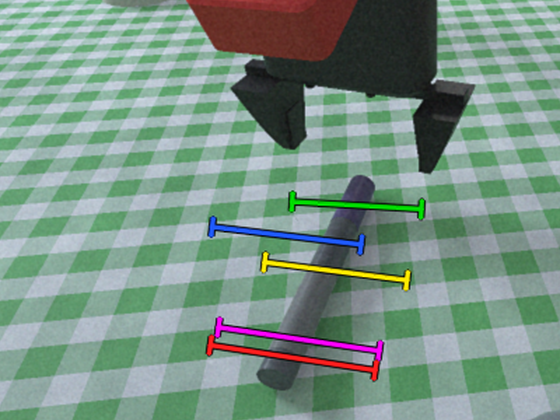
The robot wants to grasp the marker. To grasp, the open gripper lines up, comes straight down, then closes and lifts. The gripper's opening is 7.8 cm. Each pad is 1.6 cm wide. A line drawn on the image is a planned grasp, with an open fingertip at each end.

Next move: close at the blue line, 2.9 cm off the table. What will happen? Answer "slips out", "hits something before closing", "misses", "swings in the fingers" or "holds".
misses
